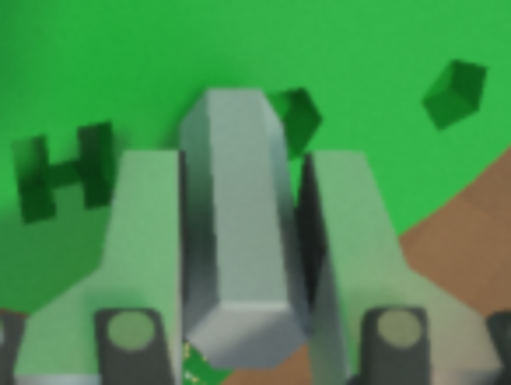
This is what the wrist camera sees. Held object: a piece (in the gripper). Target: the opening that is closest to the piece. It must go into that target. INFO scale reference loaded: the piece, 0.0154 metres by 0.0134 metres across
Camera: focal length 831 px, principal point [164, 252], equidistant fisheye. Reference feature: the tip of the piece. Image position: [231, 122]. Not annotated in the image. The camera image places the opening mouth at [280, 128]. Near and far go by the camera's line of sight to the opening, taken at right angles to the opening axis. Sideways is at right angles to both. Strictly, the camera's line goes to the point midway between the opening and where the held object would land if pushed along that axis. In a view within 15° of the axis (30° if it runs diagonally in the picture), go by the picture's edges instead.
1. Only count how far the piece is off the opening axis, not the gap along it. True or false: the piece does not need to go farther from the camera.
False

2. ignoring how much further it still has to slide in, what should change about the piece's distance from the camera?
make it farther

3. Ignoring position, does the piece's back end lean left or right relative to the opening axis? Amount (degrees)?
Left, 21°

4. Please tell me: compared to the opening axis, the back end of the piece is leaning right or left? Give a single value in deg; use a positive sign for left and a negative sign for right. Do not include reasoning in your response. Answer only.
21

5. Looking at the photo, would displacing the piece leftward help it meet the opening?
No

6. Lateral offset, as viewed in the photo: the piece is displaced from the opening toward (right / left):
Left

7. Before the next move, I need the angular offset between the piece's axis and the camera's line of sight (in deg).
40°

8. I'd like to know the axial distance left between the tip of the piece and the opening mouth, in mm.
3 mm

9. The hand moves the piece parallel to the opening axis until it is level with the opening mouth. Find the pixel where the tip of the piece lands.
[224, 114]
